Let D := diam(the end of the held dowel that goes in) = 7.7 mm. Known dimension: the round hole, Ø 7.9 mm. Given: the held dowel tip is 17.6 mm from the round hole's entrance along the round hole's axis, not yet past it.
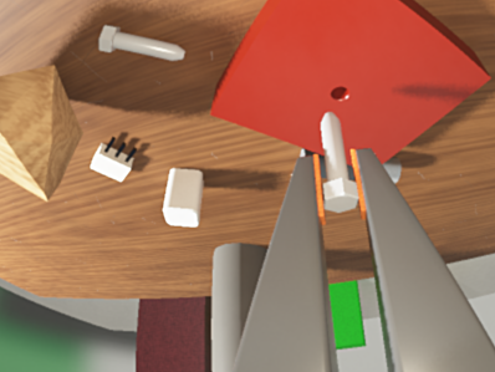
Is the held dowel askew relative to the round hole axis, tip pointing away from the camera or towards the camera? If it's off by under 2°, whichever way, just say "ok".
ok

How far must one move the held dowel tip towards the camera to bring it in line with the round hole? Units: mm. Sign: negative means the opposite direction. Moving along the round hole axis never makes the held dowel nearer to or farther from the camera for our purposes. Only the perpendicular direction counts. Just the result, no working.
-5.1

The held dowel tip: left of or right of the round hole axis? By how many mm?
Left, 5.8 mm

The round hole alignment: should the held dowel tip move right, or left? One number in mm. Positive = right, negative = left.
5.8
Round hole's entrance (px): (340, 93)
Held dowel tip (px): (329, 115)
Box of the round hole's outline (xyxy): [331, 87, 348, 100]
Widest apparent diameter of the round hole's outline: 17 px
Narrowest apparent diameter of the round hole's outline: 13 px
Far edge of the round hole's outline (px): (340, 100)
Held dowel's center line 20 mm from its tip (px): (334, 153)
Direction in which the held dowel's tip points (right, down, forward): [-0.10, -0.83, 0.55]
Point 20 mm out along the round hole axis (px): (345, 125)
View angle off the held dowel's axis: 46°
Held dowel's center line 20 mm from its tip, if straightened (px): (334, 153)
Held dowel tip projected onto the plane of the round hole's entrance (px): (325, 87)
